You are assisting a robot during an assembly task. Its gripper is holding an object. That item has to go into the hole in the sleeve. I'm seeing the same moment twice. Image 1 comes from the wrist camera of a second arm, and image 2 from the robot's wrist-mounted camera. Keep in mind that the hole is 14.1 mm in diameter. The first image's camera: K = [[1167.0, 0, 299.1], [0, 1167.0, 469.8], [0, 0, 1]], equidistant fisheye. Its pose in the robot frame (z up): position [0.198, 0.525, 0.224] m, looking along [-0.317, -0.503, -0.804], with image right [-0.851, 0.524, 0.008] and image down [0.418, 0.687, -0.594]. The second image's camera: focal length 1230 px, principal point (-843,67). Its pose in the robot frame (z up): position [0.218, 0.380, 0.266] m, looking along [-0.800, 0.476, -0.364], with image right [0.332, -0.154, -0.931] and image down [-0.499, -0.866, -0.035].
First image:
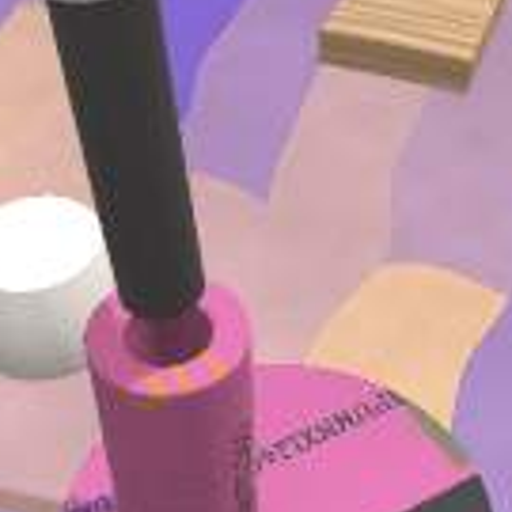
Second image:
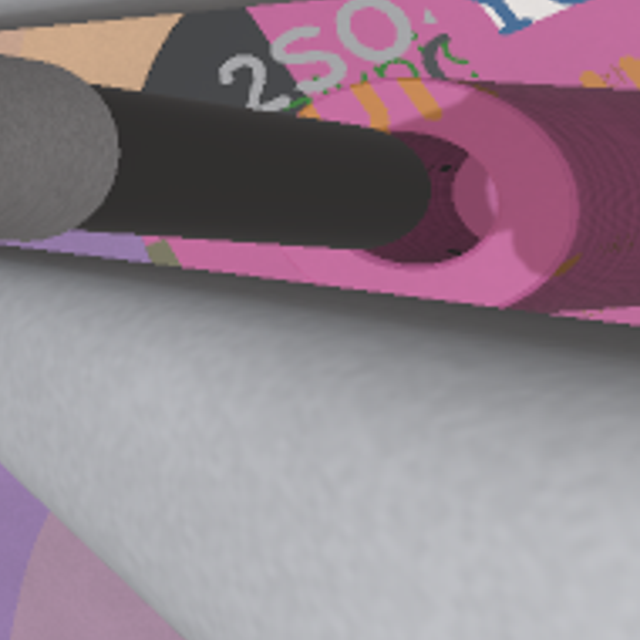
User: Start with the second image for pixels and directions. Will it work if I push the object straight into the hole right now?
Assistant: Not yet. Swing the object's tail end 3° toward the bottom of the picture and 4° further from the camera, pivoting on its tip. Shift the object 1.2 mm toward the bottom of the picture. Then slide it straight in.
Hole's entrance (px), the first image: (167,330)
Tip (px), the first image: (161,287)
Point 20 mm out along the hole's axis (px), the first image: (156,232)
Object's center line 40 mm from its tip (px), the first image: (116,70)
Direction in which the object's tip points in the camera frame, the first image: [0.05, 0.54, 0.84]
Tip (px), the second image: (346,186)
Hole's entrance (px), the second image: (403,197)
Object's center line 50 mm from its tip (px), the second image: (56,154)
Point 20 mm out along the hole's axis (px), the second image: (291,198)
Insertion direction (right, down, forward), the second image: [0.93, 0.03, 0.36]
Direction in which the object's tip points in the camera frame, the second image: [0.90, 0.10, 0.42]
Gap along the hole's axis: 10.4 mm
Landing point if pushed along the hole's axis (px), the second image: (402,186)
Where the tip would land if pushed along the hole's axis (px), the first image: (166,335)
